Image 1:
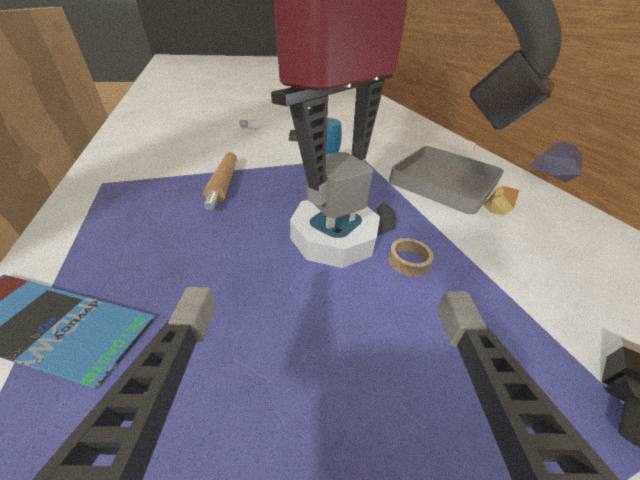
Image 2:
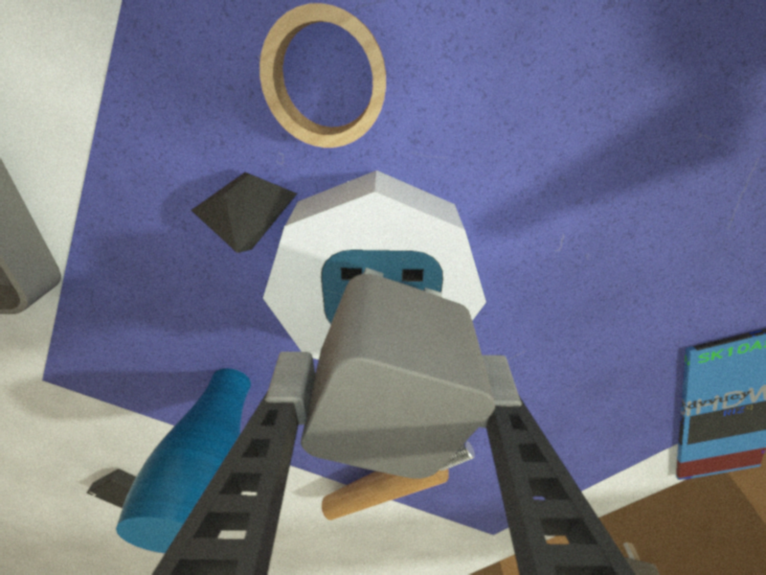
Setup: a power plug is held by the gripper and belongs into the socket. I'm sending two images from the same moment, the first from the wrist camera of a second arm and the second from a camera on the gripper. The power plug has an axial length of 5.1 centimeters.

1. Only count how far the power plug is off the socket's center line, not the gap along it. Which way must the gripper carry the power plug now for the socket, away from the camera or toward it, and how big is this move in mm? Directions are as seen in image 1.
Away from the camera, 3.3 mm.

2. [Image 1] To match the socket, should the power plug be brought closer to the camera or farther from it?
Farther

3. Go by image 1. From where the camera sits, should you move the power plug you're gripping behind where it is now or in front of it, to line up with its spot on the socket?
Behind

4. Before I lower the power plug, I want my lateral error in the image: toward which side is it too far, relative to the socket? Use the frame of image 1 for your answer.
The left.

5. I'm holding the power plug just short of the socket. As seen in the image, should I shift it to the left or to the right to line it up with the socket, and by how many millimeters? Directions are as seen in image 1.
To the right, 1.8 mm

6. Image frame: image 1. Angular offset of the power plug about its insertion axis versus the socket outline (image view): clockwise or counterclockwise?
clockwise

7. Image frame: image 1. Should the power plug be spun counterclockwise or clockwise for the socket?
Counterclockwise
